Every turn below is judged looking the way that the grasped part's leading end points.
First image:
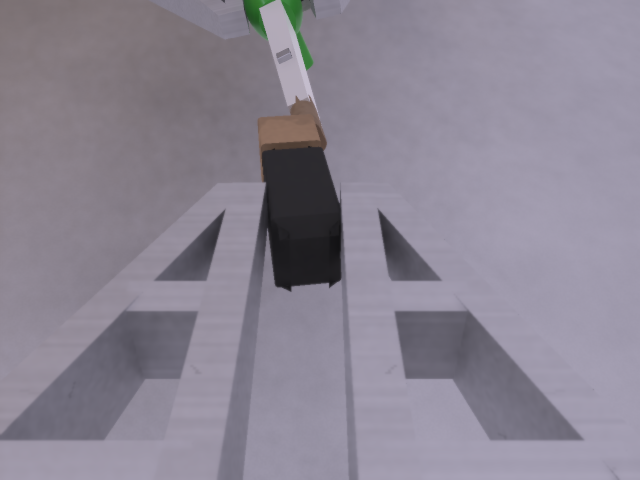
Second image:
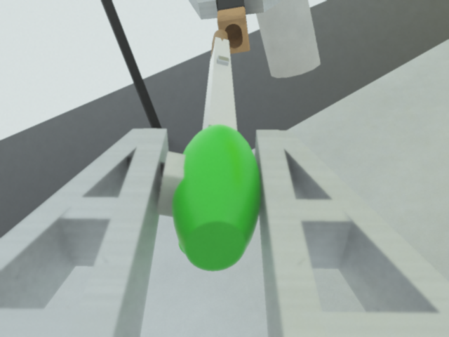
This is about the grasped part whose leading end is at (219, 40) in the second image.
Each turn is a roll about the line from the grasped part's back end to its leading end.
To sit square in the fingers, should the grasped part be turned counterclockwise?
yes
